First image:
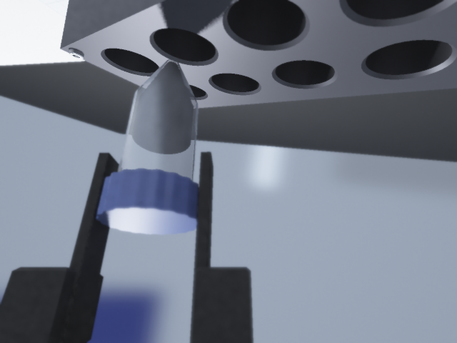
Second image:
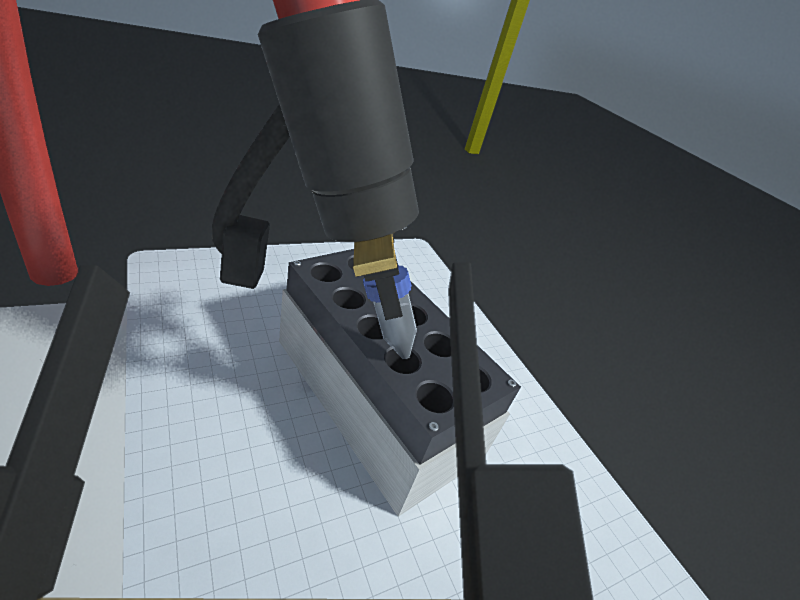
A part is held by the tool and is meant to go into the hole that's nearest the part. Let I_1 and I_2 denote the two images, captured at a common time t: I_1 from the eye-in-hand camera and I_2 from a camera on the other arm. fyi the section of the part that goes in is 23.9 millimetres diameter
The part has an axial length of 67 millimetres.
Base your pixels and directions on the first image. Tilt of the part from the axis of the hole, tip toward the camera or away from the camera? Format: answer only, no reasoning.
Away

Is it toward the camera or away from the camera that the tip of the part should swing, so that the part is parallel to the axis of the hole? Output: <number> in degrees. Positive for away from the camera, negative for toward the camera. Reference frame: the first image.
-25

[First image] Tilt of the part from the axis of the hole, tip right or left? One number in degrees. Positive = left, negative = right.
+1

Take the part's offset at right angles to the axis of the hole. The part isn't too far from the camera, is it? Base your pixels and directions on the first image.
Yes, it is.
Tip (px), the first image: (172, 65)
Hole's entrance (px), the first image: (184, 49)
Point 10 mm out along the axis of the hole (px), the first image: (181, 72)
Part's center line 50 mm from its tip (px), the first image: (157, 172)
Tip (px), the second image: (405, 356)
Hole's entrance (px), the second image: (402, 359)
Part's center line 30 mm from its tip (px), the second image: (397, 322)
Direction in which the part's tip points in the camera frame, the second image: [0.20, 0.84, 0.51]
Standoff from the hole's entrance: 7 mm
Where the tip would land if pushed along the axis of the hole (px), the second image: (403, 363)
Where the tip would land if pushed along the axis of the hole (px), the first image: (175, 48)

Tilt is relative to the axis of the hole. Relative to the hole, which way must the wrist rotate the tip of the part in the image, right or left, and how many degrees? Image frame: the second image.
Left, 25 degrees

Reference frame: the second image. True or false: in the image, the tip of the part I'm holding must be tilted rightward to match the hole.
False
